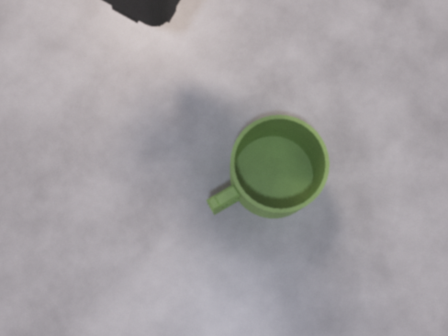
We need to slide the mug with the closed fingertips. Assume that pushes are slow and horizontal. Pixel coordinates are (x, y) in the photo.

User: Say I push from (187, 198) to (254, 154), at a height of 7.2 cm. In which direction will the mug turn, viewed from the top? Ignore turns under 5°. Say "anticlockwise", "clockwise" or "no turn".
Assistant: clockwise
